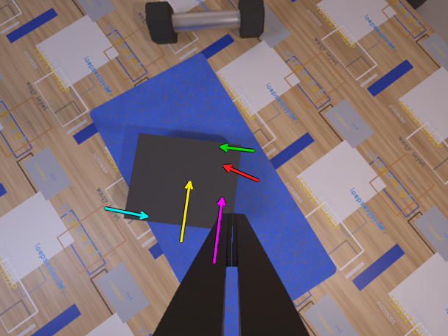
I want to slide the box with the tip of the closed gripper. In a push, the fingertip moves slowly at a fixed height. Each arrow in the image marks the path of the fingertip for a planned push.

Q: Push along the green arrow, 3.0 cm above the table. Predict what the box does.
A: It slides, and turns counterclockwise by about 15° (seen from above).
